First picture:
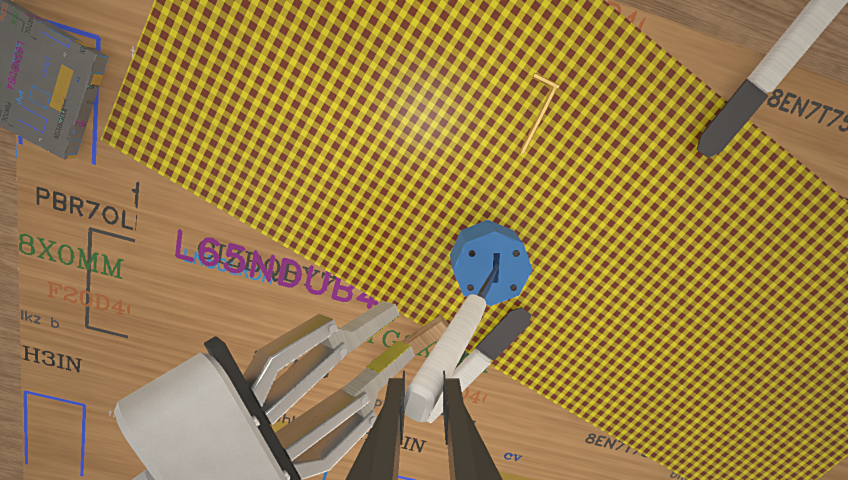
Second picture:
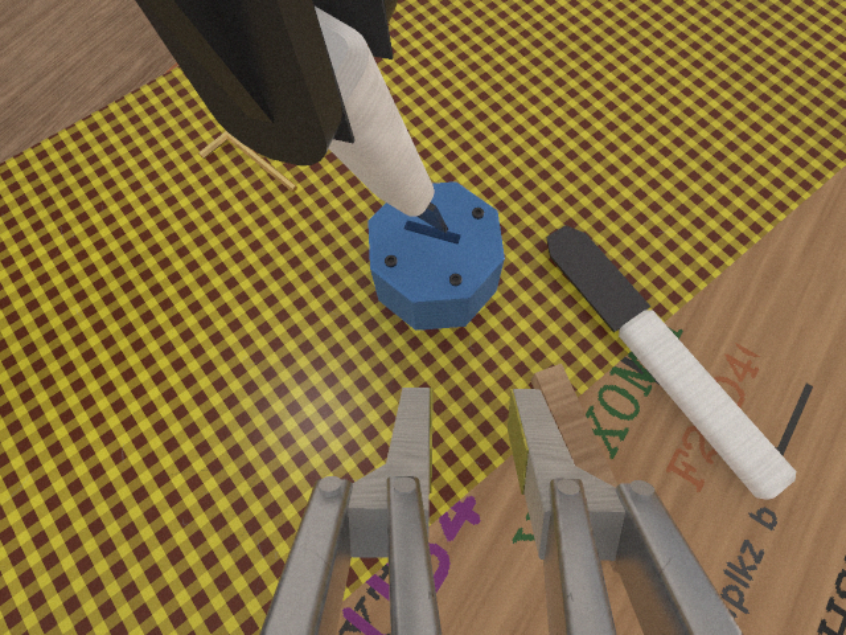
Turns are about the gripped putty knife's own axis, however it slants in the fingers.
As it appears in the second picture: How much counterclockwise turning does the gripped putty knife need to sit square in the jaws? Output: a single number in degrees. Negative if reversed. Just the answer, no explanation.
+15
